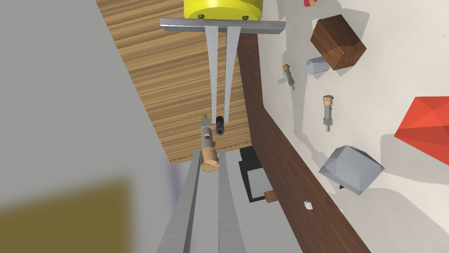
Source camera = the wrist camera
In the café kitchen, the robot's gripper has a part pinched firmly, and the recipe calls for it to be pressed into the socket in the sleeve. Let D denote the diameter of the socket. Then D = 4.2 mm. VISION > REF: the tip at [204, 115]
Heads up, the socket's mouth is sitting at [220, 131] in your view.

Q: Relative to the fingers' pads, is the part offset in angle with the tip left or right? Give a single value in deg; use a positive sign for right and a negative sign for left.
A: -6.9
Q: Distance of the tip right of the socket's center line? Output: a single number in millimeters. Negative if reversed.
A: -14
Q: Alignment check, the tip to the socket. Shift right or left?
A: right
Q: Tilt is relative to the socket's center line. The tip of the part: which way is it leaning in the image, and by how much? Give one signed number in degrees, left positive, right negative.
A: 7.3°
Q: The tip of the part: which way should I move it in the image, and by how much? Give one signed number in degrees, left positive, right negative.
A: -7.3°
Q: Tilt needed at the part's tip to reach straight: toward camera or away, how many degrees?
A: Away, 9.9°
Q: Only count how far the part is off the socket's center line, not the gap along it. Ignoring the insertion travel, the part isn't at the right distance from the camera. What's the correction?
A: Move it farther from the camera.
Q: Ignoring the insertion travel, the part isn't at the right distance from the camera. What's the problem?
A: It's too close to the camera.
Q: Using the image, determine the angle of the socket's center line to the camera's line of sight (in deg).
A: 28.1
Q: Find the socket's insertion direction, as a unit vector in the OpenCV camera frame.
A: [0.00, -0.45, 0.90]
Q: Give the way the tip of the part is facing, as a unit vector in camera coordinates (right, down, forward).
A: [-0.11, -0.60, 0.79]
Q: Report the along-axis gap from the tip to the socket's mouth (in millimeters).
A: 1
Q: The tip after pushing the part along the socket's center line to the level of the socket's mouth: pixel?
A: [204, 115]
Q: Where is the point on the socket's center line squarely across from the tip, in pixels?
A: [220, 132]
